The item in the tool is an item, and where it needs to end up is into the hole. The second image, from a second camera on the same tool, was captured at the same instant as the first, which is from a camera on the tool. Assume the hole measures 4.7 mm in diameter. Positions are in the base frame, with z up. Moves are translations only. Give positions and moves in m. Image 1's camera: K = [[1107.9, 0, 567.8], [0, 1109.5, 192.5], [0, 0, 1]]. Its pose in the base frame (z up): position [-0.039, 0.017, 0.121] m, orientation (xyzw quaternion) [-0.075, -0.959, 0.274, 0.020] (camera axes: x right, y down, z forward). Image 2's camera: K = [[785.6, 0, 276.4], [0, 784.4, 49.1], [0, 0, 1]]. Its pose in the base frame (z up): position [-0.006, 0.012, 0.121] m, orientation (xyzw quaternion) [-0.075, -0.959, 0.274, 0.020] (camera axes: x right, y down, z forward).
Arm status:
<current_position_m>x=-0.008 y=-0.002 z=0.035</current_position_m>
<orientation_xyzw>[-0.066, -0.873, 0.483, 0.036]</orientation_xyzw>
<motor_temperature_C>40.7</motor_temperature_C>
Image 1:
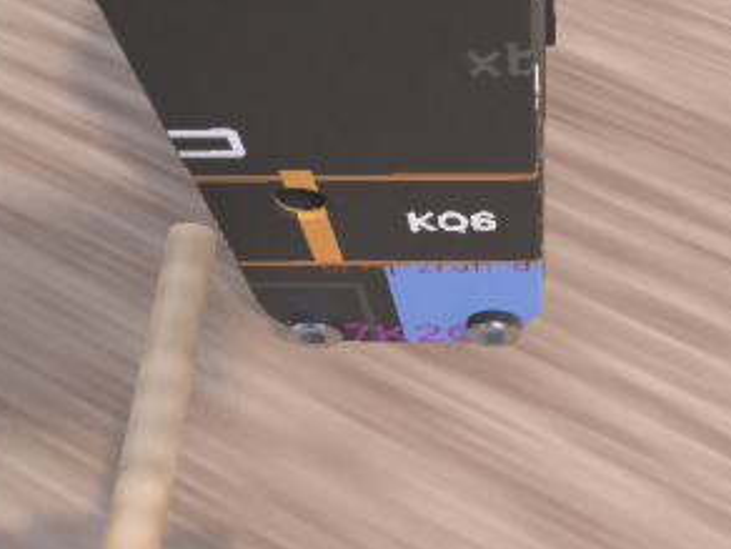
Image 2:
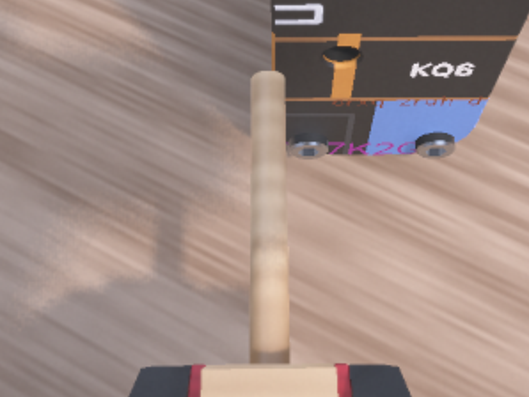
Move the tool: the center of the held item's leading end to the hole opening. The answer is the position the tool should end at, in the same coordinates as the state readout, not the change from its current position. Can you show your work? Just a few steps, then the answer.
Now at x=-0.008 y=-0.002 z=0.035
Move by x=-0.010 y=-0.001 z=0.001
x: -0.008 - 0.010 = -0.018
y: -0.002 - 0.001 = -0.003
z: 0.035 + 0.001 = 0.036
Final answer: x=-0.018 y=-0.003 z=0.036
